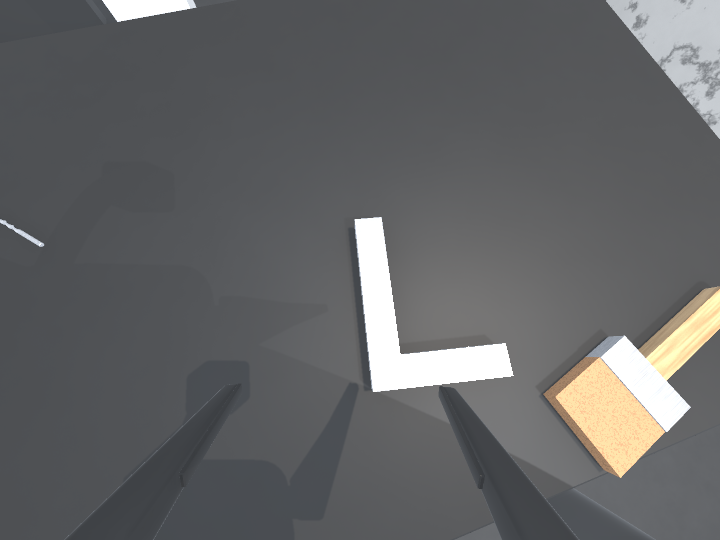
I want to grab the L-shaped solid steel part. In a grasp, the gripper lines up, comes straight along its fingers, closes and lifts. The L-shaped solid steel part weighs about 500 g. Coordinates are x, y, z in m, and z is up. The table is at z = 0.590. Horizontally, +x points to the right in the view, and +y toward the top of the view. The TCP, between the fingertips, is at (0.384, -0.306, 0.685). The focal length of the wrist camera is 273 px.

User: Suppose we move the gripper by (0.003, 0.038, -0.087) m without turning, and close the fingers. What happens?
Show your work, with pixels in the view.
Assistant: Open fingertips: (298, 315) and (402, 317)
Their height above the table: 0.008 m
Way in: clear.
The fingers overlap it by 0.009 m from their tips.
Width at the pads: 0.021 m
Once gripped, the pads press on it about 5° from head-on.
Weight: about 500 g
Center of mass: (403, 322)
The pads can hold that.
Answer: It's held firmly, and lifts cleanly.
